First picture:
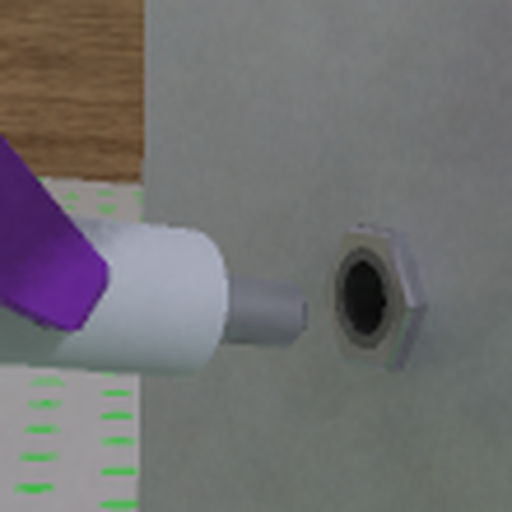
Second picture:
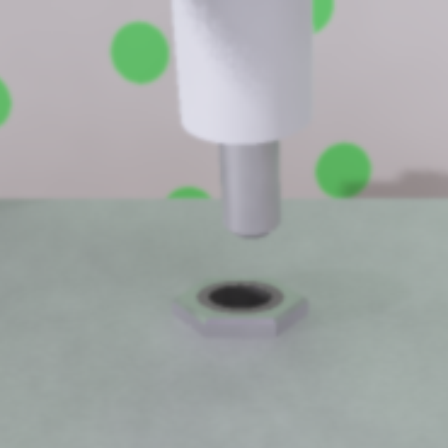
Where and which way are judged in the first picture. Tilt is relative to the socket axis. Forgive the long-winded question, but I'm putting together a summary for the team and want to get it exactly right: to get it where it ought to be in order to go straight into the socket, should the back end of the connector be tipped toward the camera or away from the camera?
Away

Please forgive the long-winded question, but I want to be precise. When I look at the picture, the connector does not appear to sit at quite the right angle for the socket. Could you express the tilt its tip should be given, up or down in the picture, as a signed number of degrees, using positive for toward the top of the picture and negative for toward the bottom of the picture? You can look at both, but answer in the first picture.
+8°

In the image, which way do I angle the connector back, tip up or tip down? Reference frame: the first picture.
Tip up

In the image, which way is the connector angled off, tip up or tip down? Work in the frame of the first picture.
Tip down

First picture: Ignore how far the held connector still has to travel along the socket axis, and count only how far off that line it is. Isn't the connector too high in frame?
No

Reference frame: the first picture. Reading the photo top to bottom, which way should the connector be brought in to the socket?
Toward the top

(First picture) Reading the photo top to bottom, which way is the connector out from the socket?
Toward the bottom

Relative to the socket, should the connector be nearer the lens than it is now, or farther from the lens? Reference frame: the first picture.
Nearer
